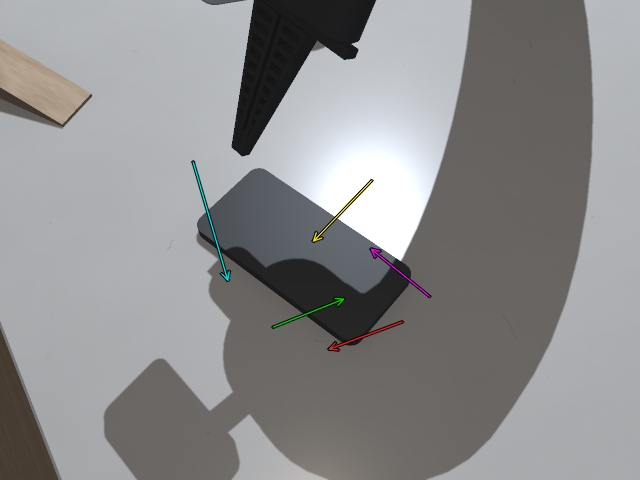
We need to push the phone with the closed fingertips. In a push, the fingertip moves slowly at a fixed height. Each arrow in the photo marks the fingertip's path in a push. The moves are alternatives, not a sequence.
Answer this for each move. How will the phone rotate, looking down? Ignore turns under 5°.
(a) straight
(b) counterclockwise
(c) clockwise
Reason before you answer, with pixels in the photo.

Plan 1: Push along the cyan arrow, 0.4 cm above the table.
Center of mass: [301, 251]
Path: [193, 161] to [227, 280]
Looking along the push, its line passes 5.4 cm right of the center of mass.
Pushing on the right turns it counterclockwise.
Answer: b

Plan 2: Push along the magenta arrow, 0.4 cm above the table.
Center of mass: [301, 251]
Path: [429, 296] to [371, 249]
Looking along the push, its line passes 3.5 cm right of the center of mass.
Pushing on the right turns it counterclockwise.
Answer: b

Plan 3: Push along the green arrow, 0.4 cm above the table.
Center of mass: [301, 251]
Path: [273, 327] to [343, 299]
Looking along the push, its line passes 4.5 cm right of the center of mass.
Pushing on the right turns it counterclockwise.
Answer: b
